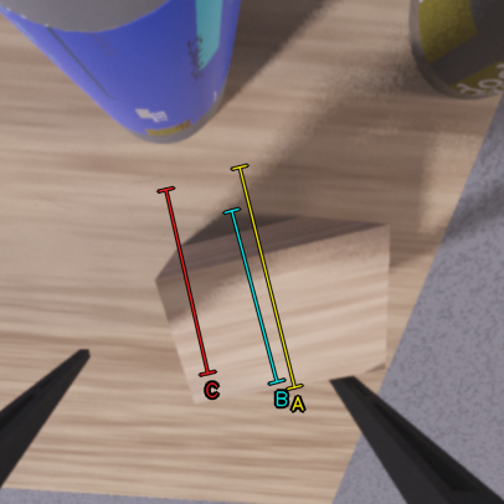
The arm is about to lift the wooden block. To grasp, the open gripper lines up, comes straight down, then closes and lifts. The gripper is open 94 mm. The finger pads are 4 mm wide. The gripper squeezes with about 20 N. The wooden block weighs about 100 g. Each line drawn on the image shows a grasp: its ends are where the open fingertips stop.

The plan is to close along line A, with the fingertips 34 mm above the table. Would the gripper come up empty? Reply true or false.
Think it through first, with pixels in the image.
Open fingertips: [239, 167] and [294, 387]
Way in: clear.
The fingers overlap it by 25 mm from their tips.
Width at the pads: 46 mm
Once gripped, the pads press on it about 5° from head-on.
Weight: about 100 g
Center of mass: [258, 295], 5 mm horizontally from the middle of where it's gripped
The pads can hold that.
Answer: false
